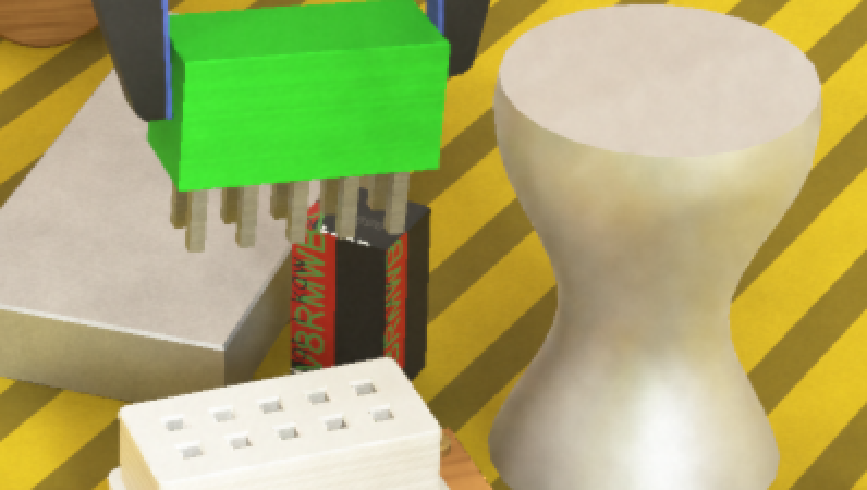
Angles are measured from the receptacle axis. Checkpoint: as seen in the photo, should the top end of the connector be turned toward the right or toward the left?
left
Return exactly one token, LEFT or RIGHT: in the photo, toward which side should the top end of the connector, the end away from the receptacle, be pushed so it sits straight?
LEFT
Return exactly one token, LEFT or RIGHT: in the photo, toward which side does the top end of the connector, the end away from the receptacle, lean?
RIGHT
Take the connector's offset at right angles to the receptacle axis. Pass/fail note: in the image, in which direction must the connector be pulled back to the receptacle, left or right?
Left
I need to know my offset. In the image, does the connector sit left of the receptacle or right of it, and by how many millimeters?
Right of it, 1.0 mm
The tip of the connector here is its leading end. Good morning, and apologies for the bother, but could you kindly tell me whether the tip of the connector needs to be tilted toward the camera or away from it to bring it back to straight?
Away
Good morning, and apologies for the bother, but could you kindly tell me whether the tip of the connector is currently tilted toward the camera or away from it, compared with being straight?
Toward
